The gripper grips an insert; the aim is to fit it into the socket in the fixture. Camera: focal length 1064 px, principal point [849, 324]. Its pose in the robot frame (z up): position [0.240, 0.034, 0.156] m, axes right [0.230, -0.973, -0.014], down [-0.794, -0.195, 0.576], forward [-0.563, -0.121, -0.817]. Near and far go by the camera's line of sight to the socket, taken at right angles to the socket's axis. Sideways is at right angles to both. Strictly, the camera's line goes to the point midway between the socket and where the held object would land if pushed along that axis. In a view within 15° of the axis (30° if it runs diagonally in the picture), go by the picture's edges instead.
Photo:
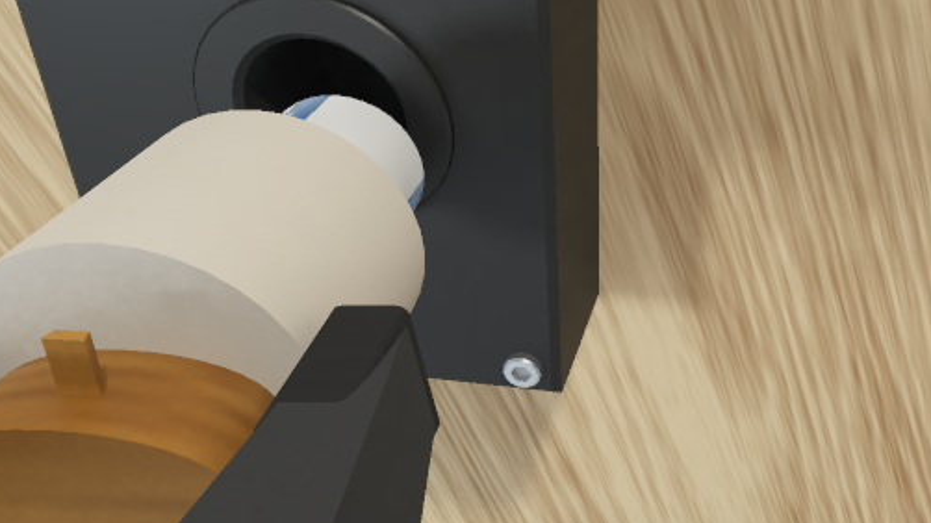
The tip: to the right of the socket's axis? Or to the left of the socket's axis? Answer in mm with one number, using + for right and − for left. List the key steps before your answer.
Tip at [349, 164], socket at [323, 118]
Gap along the axis ≈ 5.1 mm
Pushed straight in, it lands at [364, 147]
Its miss has a component of 49.8 px right
Scale that way ≈ 8.21 px/mm
Offset = 49.8 / 8.21 = 6.1 mm
Answer: 6.1
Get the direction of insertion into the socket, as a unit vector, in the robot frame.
[0.00, 0.00, -1.00]
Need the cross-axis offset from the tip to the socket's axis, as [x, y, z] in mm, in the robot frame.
[3.1, 5.2, 0.0]
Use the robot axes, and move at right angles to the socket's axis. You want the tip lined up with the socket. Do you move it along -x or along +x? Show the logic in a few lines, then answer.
Move right ≈ -6.1 mm, along [-0.58, -0.82, 0.00]
Move to the far side ≈ 0.5 mm, along [-0.82, 0.58, 0.00]
x: -6.1 × -0.58 + 0.5 × -0.82 = 3.1 mm
Answer: +x
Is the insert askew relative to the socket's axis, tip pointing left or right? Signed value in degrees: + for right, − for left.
0
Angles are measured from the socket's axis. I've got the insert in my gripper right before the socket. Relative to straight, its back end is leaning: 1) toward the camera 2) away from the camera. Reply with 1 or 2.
1
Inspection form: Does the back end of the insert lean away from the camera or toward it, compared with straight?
The back end leans 6° toward the camera.
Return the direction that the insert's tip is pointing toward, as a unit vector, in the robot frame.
[-0.09, 0.06, -0.99]
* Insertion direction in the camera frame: [0.01, -0.58, 0.82]
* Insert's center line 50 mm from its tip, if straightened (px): [136, 406]
